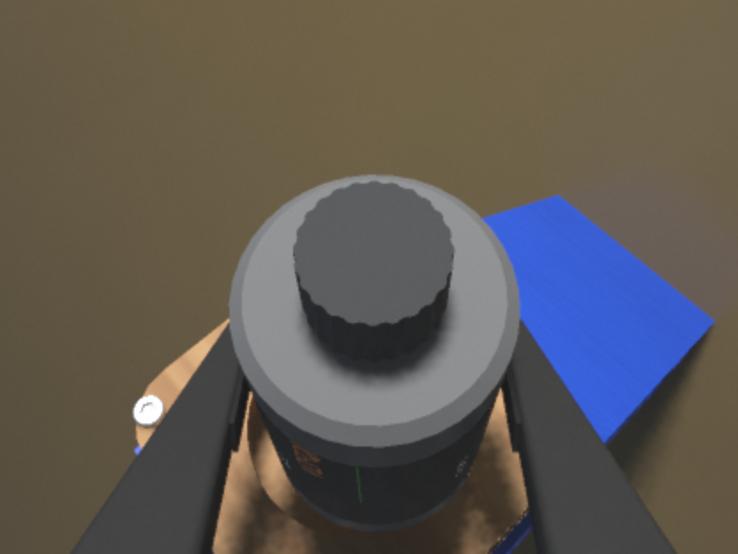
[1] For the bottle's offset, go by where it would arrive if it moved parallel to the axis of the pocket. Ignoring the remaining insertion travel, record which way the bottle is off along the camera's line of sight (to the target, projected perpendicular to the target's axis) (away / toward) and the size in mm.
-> Toward, 1.8 mm
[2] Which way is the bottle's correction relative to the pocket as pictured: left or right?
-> Left
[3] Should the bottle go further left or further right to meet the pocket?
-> left
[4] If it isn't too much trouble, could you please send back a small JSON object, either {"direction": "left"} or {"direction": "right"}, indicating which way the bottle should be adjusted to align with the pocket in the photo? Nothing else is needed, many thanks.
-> {"direction": "left"}
